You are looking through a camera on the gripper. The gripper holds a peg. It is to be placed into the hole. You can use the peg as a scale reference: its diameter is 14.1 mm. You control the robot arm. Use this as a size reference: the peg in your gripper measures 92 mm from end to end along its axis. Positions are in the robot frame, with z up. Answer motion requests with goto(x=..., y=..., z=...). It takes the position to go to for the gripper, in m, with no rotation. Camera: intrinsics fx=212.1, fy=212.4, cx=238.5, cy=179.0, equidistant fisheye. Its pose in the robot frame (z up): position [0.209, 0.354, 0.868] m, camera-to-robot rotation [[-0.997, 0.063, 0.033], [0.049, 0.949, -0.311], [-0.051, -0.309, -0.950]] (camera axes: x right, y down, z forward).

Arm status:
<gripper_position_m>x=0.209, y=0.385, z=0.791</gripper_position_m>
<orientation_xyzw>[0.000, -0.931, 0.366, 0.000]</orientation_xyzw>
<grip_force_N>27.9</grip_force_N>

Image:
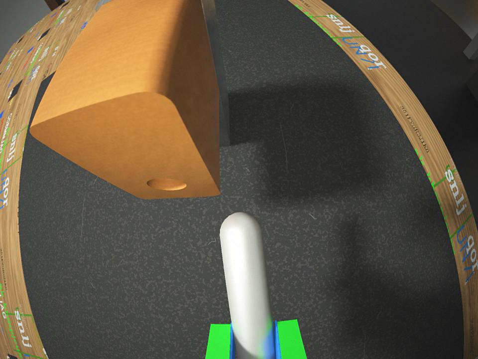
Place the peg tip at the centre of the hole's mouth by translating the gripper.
goto(x=0.234, y=0.374, z=0.792)
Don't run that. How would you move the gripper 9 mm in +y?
goto(x=0.209, y=0.394, z=0.791)
